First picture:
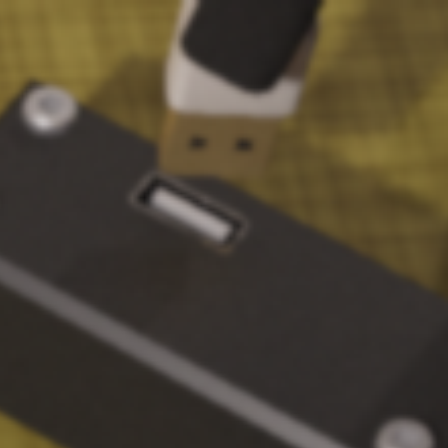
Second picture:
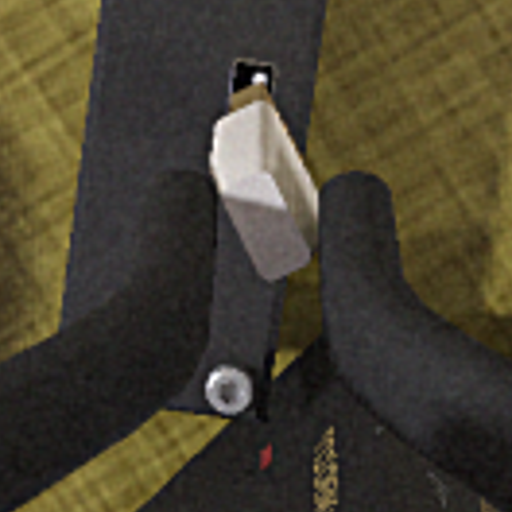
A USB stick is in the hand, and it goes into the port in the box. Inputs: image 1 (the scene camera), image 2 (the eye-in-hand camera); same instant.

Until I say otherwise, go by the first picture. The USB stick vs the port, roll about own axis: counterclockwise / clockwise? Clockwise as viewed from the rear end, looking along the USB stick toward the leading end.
counterclockwise

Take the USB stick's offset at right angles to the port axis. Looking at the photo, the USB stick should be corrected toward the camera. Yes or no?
Yes

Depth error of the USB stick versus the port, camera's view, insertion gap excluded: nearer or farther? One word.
farther

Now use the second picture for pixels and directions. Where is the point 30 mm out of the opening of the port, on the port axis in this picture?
(243, 197)

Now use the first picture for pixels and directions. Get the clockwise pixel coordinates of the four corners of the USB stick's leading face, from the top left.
(158, 145), (261, 150), (263, 179), (159, 175)

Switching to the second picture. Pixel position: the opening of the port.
(248, 110)

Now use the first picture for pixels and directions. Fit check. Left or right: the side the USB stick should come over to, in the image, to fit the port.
Left

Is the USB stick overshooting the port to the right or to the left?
right

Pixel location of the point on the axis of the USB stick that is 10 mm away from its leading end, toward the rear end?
(227, 103)

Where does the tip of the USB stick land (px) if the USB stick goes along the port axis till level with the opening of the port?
(200, 198)

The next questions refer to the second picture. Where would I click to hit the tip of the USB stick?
(267, 129)

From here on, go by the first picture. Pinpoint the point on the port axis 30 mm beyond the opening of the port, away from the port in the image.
(239, 31)

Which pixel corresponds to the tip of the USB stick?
(210, 162)

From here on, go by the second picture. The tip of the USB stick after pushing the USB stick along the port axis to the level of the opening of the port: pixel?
(267, 113)

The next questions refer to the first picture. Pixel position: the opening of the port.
(189, 211)

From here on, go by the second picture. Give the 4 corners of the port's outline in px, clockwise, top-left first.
(236, 61), (274, 66), (261, 159), (223, 154)

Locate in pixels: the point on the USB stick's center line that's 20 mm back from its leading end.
(266, 187)

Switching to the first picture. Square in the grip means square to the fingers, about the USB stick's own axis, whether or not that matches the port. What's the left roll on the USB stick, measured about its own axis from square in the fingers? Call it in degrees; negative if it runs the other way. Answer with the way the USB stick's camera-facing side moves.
-27
